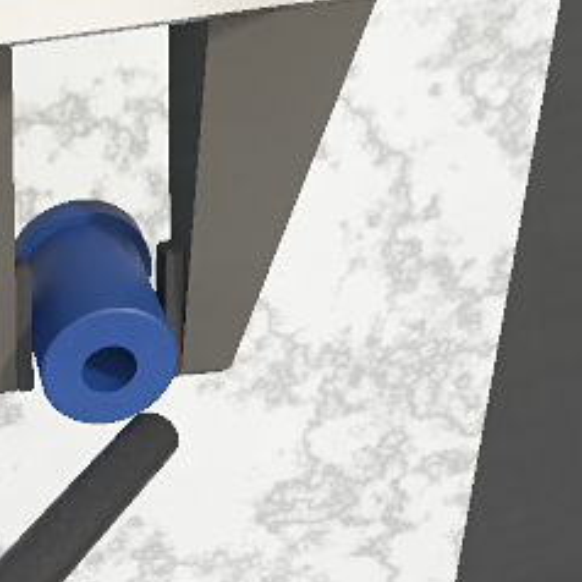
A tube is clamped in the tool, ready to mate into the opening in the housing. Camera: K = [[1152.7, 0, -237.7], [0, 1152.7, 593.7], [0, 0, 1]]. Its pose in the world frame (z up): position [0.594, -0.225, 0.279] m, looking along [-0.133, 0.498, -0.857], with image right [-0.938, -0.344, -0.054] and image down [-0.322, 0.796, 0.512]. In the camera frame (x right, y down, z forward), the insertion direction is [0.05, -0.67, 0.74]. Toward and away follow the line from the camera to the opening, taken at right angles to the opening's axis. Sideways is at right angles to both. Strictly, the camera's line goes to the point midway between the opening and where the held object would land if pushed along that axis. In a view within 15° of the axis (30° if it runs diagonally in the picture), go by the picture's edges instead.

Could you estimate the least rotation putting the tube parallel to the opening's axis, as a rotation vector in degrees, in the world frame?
[10, -32, 7]

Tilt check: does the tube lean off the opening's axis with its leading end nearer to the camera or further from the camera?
Further

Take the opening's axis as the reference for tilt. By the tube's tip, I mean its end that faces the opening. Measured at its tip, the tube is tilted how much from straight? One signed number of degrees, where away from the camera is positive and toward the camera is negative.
+18°

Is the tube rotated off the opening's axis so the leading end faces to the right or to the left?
Right

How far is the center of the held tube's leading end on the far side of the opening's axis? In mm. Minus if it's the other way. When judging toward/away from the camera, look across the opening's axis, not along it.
+2

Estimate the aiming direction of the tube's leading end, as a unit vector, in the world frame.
[-0.48, -0.32, -0.82]

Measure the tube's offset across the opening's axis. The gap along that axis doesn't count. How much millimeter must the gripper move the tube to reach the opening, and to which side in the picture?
2 mm to the left

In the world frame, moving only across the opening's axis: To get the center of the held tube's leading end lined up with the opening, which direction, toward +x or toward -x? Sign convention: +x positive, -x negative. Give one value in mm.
+3

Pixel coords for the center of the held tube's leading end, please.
[152, 436]

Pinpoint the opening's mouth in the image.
[109, 369]

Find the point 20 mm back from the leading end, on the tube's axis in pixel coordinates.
[81, 514]

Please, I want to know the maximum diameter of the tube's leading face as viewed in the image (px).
55

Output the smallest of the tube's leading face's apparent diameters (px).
47

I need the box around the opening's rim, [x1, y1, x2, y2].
[81, 345, 137, 392]

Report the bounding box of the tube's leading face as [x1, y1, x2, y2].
[126, 412, 178, 461]

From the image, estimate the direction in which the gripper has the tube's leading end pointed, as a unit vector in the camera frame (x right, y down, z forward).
[0.60, -0.52, 0.61]

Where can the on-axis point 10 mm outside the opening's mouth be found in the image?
[122, 411]

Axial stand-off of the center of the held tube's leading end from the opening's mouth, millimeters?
14 mm

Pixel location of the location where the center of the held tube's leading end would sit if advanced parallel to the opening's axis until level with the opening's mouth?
[131, 378]

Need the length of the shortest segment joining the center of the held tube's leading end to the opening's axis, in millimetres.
3
